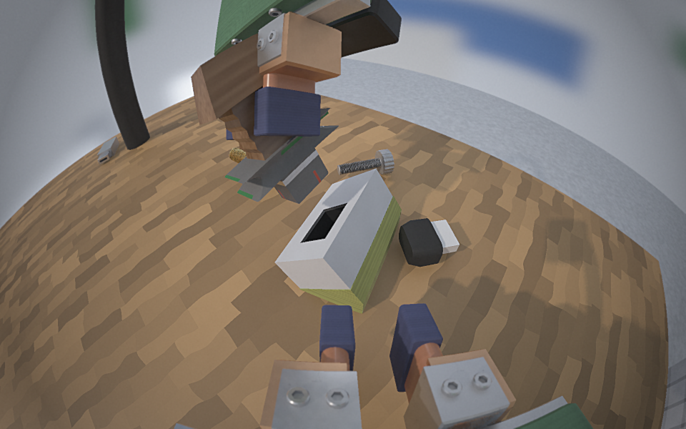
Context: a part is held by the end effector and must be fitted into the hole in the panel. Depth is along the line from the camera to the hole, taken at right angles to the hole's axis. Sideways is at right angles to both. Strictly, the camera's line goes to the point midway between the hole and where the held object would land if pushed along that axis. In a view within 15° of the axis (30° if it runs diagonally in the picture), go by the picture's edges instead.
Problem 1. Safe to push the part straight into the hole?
No. Tilt the part's rear end 3° left and 15° away from the camera, pivoting on its leading end. Turn it 19° counterclockwise, as seen from its rear end. Shift the part 3.5 mm left and 6.3 mm toward the camera. Then guide it straight in.

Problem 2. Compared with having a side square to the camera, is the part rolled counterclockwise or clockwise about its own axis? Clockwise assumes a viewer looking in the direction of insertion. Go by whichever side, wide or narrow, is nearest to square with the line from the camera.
counterclockwise

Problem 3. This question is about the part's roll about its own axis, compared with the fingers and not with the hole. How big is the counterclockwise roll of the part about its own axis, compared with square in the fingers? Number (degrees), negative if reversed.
-4
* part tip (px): (305, 186)
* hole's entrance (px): (324, 222)
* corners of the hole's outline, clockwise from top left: (324, 210), (345, 204), (324, 237), (302, 241)
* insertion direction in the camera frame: [0.53, 0.74, 0.41]
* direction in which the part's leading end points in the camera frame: [0.40, 0.67, 0.63]
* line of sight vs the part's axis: 61°
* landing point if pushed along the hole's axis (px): (326, 214)
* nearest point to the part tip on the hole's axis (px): (302, 193)
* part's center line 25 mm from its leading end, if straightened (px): (275, 144)
